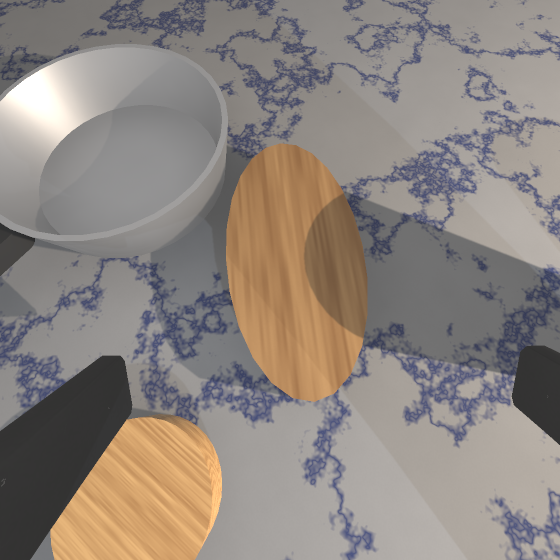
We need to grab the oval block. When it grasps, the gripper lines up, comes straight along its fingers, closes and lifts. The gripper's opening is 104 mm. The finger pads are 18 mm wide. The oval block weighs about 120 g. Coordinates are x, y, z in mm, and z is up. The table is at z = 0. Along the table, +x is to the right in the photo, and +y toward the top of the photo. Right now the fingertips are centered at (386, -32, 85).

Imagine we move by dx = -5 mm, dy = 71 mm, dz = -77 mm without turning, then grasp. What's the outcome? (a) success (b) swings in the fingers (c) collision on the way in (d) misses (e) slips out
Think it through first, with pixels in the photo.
Open fingertips: (205, 260) and (380, 255)
Their height above the table: 8 mm
Way in: clear.
The fingers overlap it by 23 mm from their tips.
Width at the pads: 74 mm
Once gripped, the pads press on it head-on.
Weight: about 120 g
Center of mass: (293, 259)
The pads can hold that.
Answer: a

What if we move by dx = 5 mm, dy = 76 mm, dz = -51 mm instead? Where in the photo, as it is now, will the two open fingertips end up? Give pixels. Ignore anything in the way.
(211, 230) and (412, 224)

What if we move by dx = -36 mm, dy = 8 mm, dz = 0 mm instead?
(5, 352) and (375, 343)

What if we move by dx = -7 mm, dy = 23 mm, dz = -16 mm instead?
(143, 315) and (444, 308)

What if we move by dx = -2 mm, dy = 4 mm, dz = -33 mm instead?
(166, 374) and (443, 367)

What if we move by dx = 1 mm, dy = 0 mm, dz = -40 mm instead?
(179, 385) and (443, 380)

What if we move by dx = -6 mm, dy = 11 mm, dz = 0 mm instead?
(113, 341) and (482, 332)

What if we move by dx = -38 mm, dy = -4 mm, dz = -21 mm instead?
(44, 396) and (356, 389)

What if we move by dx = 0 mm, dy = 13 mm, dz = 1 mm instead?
(134, 335) and (506, 326)
